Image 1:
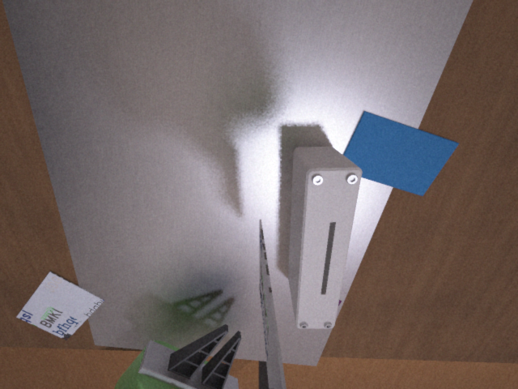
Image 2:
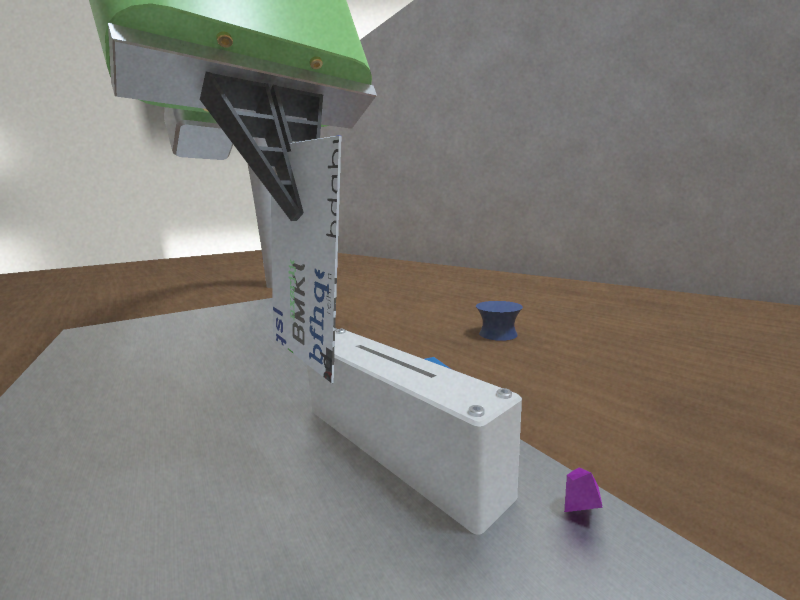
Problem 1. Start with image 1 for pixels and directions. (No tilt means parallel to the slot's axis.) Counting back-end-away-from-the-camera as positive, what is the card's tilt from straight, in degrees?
6 degrees
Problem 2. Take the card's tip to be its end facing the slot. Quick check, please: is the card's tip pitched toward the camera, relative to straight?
Yes
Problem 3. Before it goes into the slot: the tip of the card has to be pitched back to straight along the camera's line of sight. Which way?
Away from the lens
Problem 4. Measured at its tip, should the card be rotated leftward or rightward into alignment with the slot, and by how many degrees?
Rightward, 3°
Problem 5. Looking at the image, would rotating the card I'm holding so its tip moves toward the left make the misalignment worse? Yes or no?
Yes
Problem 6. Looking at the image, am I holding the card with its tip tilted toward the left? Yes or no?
Yes
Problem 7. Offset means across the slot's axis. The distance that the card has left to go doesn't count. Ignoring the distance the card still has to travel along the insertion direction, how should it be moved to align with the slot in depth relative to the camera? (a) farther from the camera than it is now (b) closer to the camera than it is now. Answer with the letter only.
a
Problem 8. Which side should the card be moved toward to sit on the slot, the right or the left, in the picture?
right
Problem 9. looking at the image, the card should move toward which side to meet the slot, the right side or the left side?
the right side
